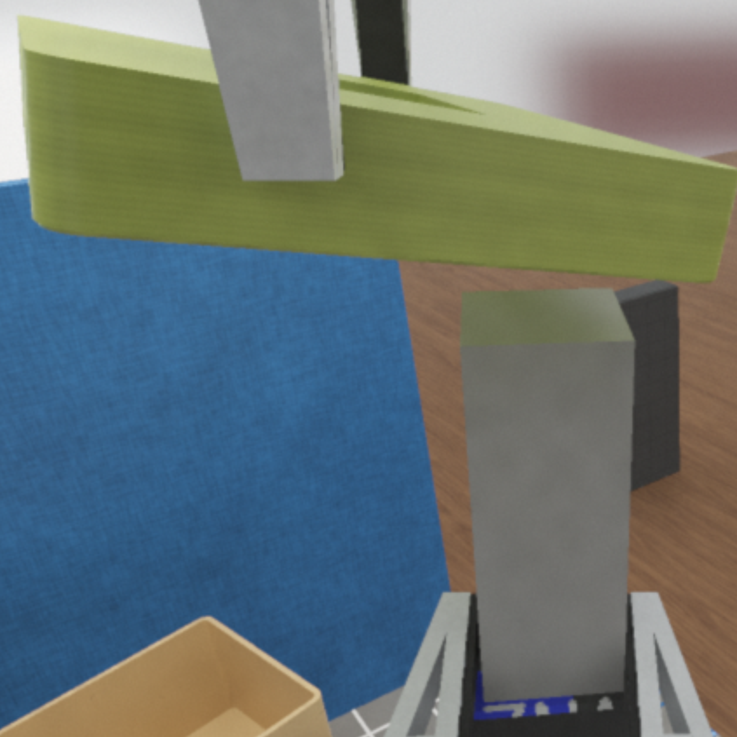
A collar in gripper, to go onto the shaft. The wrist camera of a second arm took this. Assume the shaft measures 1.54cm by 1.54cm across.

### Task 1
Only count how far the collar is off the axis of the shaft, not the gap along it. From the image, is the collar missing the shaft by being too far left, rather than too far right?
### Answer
Yes

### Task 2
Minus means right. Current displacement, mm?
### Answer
16.5 mm

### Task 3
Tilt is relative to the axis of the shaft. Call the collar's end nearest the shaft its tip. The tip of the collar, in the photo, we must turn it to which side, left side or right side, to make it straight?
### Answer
right

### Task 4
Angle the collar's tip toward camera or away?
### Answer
away

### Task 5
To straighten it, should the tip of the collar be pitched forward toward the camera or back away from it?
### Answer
The tip should be pitched back away from the camera.

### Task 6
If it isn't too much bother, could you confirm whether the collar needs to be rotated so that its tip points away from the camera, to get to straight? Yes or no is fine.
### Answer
Yes
